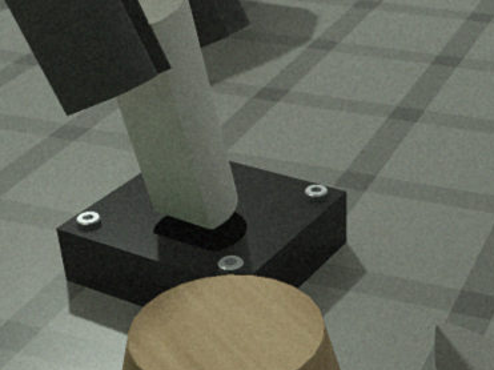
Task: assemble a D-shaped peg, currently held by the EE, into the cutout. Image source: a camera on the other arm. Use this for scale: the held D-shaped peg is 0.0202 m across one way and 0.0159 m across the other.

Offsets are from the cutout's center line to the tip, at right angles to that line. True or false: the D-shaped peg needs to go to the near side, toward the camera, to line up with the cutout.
True
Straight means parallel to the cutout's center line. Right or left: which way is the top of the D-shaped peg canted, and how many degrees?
Left, 7.8 degrees
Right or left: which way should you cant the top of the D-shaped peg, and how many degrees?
Right, 7.8 degrees
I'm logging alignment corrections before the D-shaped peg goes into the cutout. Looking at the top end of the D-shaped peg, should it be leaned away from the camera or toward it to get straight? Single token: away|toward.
away
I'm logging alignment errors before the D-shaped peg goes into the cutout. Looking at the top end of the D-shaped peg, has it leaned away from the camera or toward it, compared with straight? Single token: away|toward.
toward
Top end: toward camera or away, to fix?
away
